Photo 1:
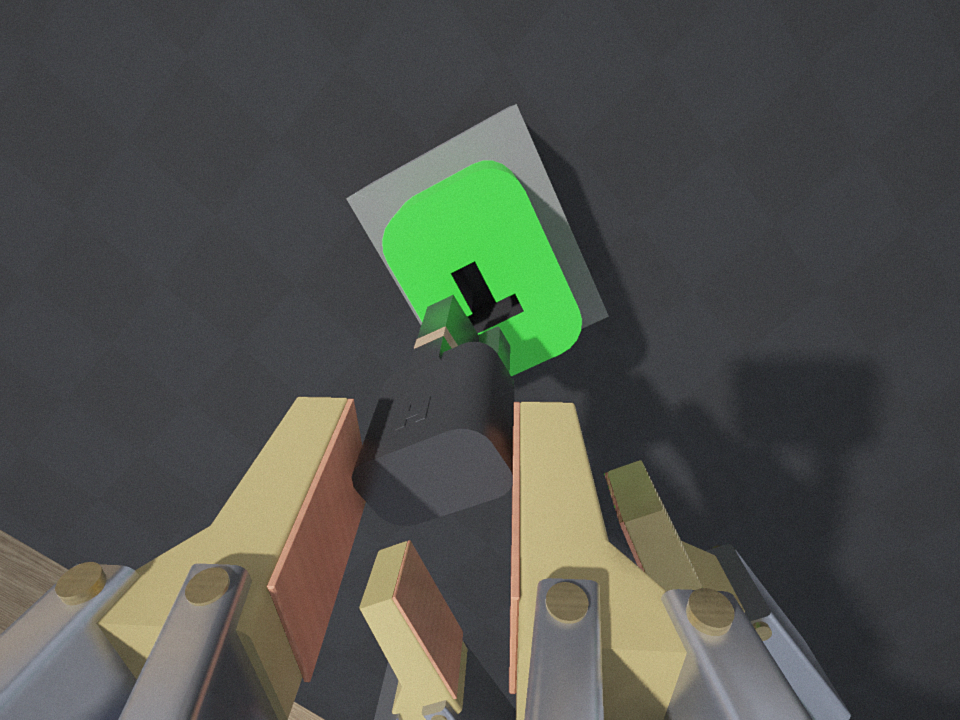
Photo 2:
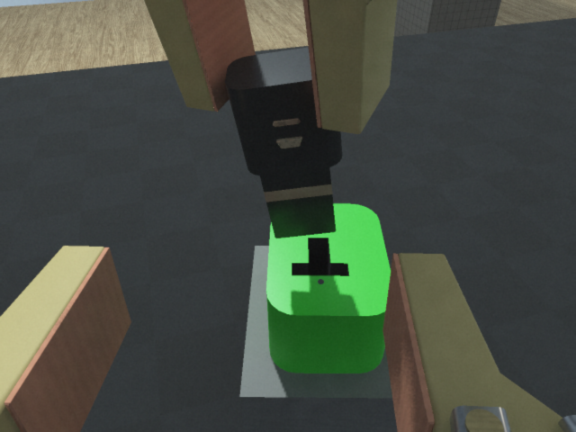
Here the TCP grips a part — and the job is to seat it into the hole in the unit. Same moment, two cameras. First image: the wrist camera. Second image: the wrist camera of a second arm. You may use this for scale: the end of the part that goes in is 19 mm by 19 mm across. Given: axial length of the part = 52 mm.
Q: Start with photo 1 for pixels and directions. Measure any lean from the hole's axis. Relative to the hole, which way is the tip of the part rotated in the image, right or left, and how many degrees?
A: Right, 3.7 degrees
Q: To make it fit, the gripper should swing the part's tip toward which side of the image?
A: Left
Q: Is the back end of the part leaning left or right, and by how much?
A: Left, 3.7°
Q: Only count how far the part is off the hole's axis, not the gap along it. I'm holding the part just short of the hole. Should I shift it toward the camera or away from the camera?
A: I should shift it toward the camera.
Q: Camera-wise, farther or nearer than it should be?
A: Farther
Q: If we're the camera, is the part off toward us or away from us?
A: away from us
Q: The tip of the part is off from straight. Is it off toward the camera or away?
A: toward
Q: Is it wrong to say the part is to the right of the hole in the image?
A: Yes
